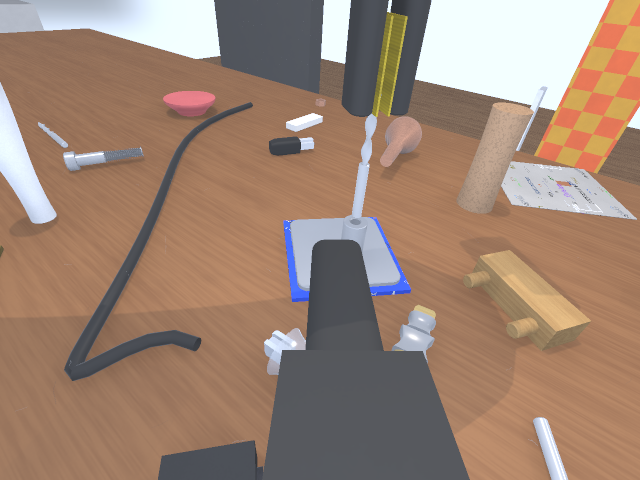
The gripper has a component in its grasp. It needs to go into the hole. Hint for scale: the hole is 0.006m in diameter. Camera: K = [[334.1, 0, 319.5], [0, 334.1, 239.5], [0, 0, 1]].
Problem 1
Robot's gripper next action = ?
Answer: It's lined up and straight, so push it straight in.
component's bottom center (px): [356, 216]
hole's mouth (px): [355, 221]
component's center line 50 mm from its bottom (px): [369, 130]
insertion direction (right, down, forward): [-0.06, 0.78, 0.62]
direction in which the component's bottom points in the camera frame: [-0.06, 0.77, 0.63]
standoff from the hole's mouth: 3.8 mm
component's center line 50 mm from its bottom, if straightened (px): [369, 129]
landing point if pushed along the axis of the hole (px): [355, 221]
